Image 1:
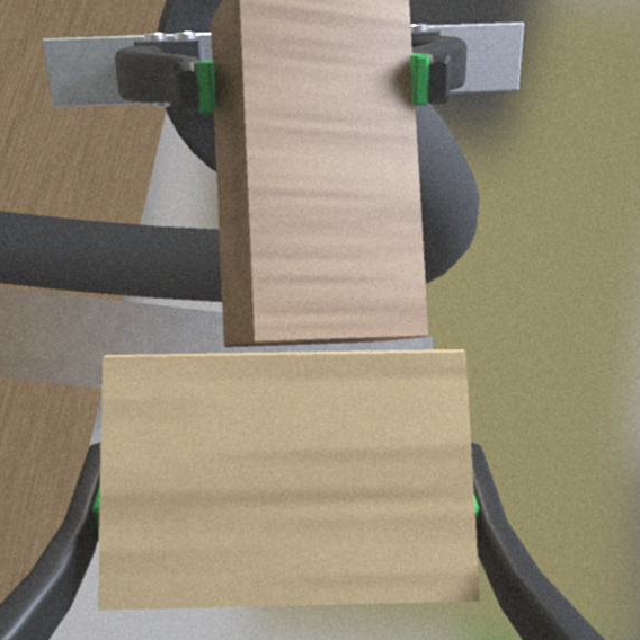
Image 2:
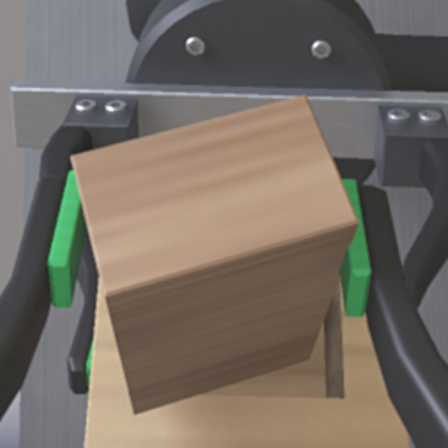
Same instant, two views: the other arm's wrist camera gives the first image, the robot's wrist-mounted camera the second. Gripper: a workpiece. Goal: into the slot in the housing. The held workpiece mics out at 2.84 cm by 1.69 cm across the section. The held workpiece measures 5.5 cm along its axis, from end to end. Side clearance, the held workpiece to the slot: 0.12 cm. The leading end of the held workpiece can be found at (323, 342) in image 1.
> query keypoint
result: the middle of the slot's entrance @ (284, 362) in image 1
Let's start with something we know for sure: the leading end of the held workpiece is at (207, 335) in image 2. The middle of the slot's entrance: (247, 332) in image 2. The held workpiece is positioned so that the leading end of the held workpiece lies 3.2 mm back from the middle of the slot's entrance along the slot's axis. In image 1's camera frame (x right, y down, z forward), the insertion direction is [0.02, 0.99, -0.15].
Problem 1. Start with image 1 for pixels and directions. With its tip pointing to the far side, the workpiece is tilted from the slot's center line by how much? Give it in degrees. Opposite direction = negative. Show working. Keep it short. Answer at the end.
Tip at (323, 342)
50 mm back along its center line: (308, 38)
If it were straight, that would be at (315, 51)
The difference has a component of 14.7 px to the near side
At about 3.15 px/mm, that's 14.7 / 3.15 = 4.7 mm
Its back end leans asin(4.7 / 50) = 5° that way, so its tip points to the far side
So: +5
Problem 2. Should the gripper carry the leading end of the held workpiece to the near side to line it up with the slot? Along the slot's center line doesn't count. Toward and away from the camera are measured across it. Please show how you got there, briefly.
Tip at (323, 342), slot at (284, 362)
Gap along the axis ≈ 3.2 mm
Pushed straight in, it lands at (324, 362)
Its miss has a component of 0.9 px to the far side
Scale that way ≈ 0.61 px/mm
Offset = 0.9 / 0.61 = 1.5 mm
So: Yes
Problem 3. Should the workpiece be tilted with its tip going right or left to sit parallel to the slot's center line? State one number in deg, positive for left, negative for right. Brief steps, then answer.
Tip at (323, 342)
50 mm back along its center line: (308, 38)
If it were straight, that would be at (315, 51)
The difference has a component of 7.7 px left
At about 5.97 px/mm, that's 7.7 / 5.97 = 1.3 mm
Its back end leans asin(1.3 / 50) = 1° that way, so its tip points right
So: +1
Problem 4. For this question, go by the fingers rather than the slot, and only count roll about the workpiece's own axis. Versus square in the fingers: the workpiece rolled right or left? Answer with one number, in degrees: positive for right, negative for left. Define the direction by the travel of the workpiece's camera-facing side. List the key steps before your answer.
Across its tip, its midline runs from (238, 345) to (401, 339)
Square in the fingers, that would run from (234, 346) to (411, 338)
So it's rolled about 19° right
So: +19
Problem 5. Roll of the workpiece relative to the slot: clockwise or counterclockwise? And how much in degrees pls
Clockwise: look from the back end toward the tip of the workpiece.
19 degrees counterclockwise
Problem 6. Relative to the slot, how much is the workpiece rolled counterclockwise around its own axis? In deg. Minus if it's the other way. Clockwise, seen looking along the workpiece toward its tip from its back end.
+19
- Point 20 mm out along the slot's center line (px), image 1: (282, 239)
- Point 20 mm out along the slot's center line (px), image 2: (249, 304)
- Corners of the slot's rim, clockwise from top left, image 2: (156, 271), (340, 275), (344, 398), (149, 393)
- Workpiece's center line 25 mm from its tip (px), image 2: (209, 281)
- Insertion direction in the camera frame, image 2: [0.01, 0.49, 0.87]
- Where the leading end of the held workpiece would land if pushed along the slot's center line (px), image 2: (208, 338)
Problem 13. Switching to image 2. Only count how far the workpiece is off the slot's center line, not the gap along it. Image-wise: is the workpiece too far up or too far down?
Too far down
